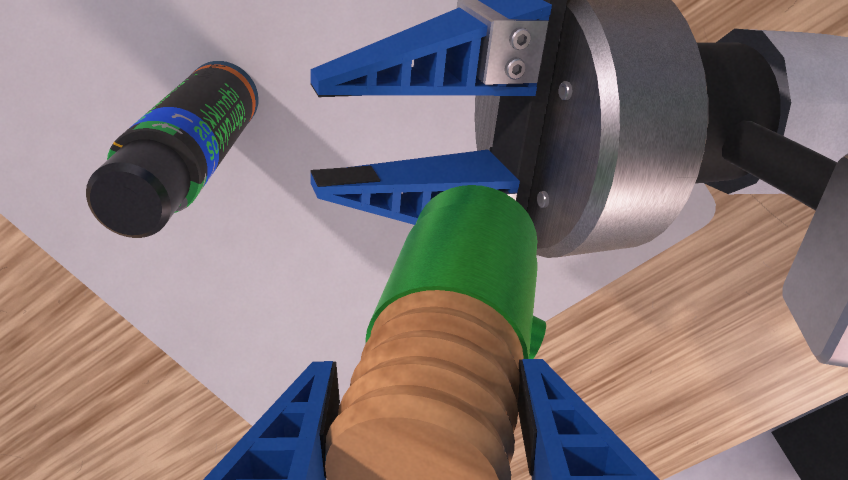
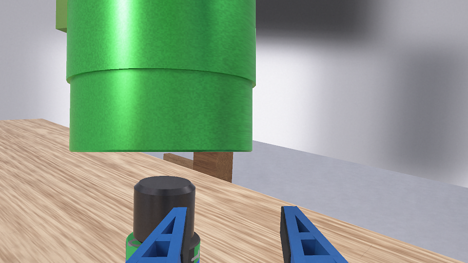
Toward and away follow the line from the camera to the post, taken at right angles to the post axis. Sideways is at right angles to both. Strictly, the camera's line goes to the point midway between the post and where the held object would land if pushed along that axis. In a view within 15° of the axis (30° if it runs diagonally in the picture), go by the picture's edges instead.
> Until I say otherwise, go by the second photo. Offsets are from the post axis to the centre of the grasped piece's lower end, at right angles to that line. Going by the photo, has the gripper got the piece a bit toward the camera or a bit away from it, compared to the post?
A bit toward the camera, 102.2 mm.
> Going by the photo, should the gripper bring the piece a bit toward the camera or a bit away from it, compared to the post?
A bit away from the camera, 102.2 mm.
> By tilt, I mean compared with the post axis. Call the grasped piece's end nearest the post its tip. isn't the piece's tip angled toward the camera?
yes
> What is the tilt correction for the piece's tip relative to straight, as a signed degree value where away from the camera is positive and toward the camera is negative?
+11°
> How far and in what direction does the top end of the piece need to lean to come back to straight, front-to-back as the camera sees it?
11° toward the camera
